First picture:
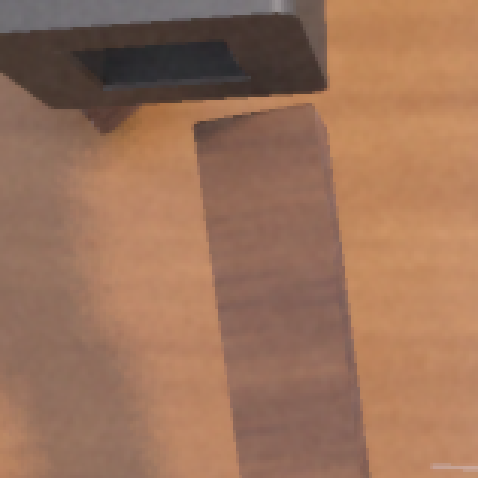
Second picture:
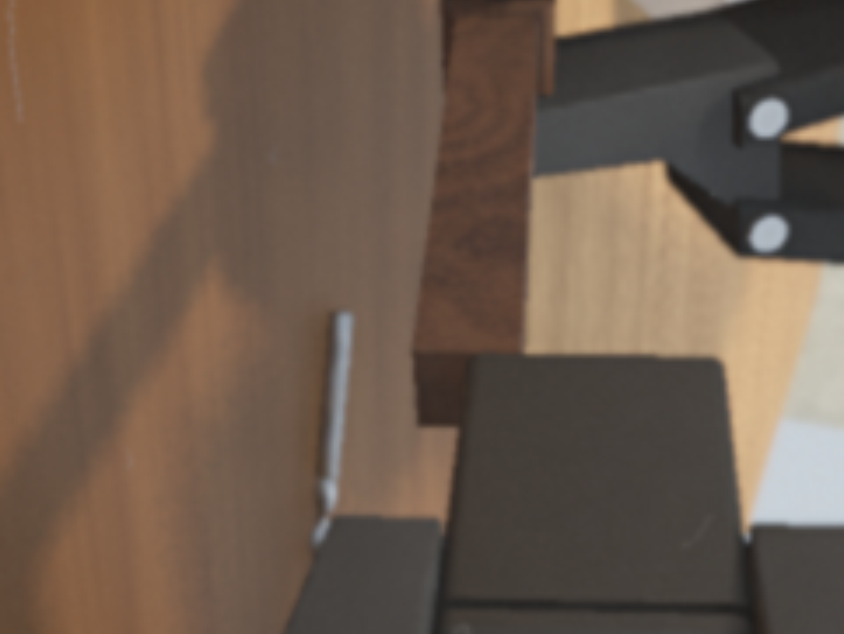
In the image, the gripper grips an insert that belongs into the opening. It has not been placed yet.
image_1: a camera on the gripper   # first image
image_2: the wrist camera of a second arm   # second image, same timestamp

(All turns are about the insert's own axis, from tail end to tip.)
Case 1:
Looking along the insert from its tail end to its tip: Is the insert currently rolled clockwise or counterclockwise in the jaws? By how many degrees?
counterclockwise, 4.4°
